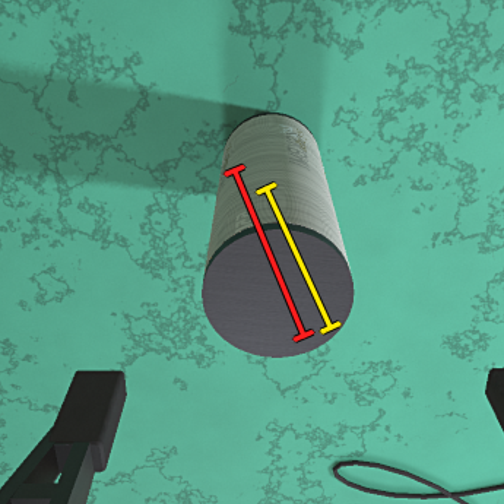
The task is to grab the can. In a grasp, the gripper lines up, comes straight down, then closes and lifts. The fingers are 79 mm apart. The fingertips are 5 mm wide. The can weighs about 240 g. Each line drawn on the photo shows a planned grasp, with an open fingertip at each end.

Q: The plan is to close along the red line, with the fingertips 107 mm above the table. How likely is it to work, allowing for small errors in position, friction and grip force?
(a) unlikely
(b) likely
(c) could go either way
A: b
